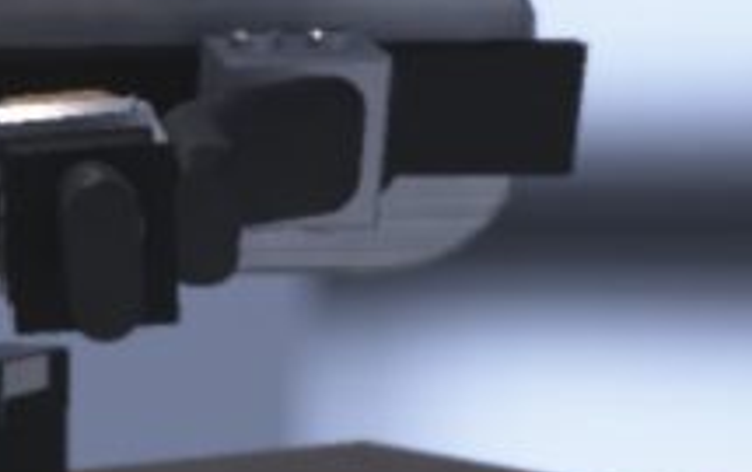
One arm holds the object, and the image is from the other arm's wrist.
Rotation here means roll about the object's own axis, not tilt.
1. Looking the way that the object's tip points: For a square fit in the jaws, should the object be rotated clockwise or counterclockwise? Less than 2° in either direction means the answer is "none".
counterclockwise

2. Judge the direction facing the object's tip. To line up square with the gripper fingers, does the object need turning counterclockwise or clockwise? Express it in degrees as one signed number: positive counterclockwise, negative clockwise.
-4

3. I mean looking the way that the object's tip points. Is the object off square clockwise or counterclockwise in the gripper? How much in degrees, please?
4° clockwise
